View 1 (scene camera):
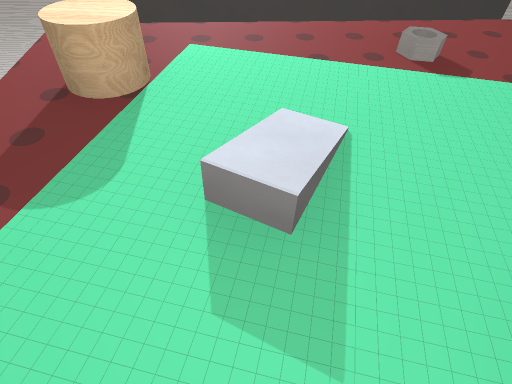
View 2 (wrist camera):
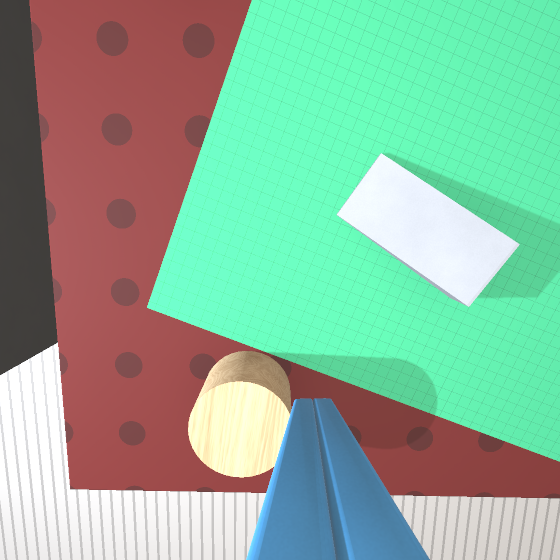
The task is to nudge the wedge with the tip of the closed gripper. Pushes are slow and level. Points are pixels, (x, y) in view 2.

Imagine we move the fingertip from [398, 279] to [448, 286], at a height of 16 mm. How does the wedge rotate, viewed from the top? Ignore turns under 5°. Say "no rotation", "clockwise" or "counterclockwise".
counterclockwise
